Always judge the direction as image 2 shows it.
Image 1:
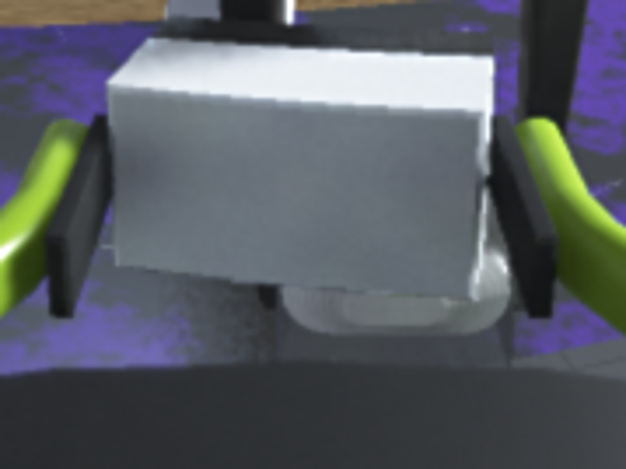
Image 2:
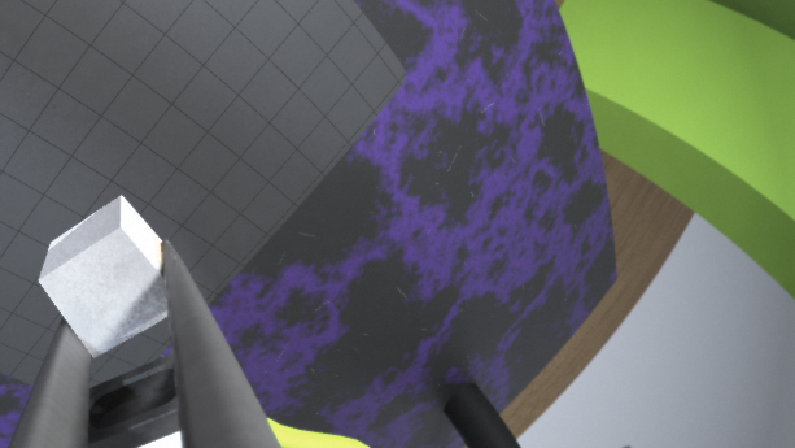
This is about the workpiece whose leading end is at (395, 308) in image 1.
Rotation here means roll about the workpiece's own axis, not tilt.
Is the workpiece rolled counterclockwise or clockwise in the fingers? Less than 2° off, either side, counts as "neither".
neither
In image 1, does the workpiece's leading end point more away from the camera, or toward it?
Toward
